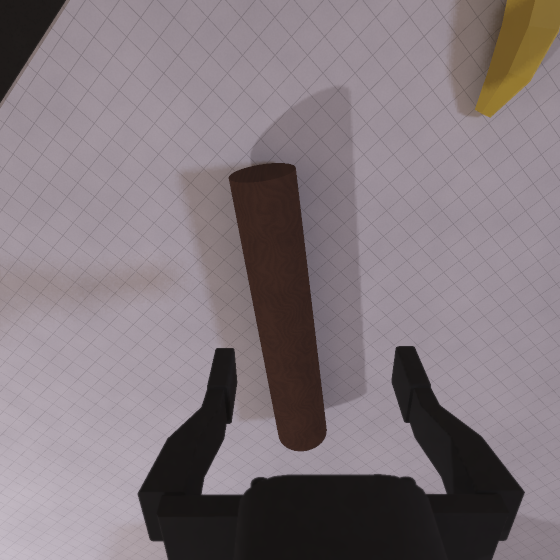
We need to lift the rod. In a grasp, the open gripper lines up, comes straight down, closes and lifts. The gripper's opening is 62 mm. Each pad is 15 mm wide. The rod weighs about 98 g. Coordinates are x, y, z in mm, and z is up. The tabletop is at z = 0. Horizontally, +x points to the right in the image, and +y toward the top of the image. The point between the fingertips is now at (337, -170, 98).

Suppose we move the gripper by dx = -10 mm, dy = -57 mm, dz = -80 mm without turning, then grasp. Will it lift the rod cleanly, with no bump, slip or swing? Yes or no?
Yes

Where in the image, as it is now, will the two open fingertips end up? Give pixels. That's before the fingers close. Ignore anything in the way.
(236, 355) and (337, 354)

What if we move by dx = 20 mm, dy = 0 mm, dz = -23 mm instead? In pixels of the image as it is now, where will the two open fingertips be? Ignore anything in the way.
(287, 332) and (427, 330)

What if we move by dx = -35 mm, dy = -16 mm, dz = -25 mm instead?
(167, 357) and (300, 355)
